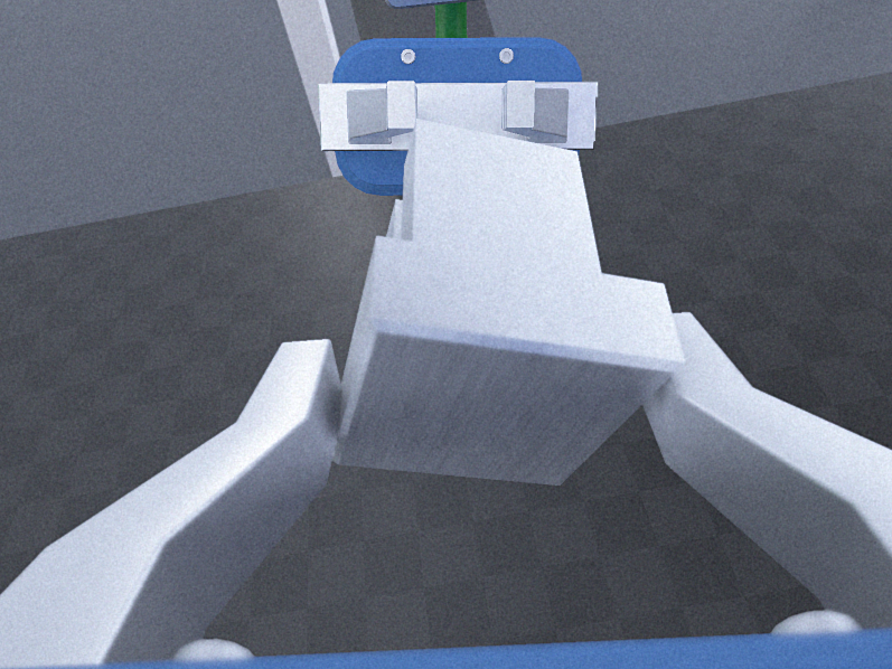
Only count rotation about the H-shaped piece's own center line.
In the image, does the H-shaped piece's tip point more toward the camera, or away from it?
away
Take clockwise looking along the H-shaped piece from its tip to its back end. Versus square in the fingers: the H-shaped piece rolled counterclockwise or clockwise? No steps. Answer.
counterclockwise
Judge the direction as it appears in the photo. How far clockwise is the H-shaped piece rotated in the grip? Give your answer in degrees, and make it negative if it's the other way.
+19
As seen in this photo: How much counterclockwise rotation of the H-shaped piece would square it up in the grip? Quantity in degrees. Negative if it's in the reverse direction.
+19
